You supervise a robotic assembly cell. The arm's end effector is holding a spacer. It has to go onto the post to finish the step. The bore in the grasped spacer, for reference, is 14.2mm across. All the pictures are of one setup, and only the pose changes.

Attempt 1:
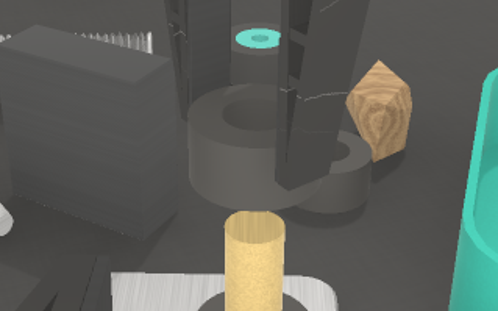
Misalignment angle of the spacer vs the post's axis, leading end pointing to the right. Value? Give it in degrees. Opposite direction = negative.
0

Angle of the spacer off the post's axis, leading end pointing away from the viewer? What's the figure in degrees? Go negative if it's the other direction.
0
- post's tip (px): (254, 226)
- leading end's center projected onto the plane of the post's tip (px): (254, 226)

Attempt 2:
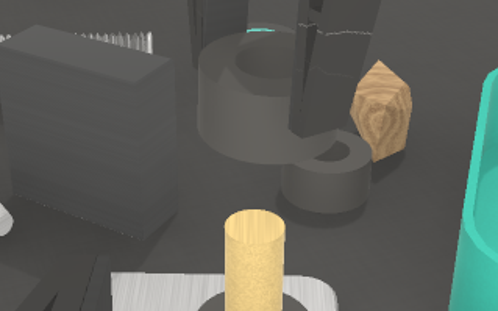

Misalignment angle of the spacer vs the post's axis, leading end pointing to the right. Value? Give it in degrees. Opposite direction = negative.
-2

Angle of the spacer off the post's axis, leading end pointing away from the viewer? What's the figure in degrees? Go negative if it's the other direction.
2
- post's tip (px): (254, 226)
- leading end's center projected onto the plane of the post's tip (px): (265, 238)

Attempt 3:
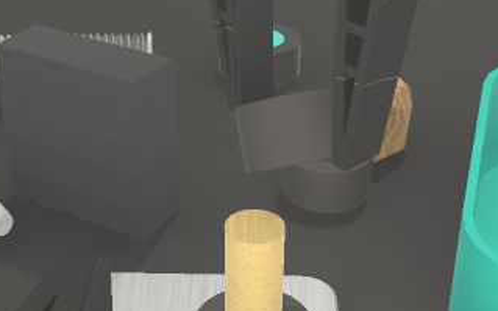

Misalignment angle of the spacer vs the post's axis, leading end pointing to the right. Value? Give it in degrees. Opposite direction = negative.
12

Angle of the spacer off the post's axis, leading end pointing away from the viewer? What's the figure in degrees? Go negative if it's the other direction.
-31
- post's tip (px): (254, 226)
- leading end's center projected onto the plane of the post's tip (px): (306, 202)
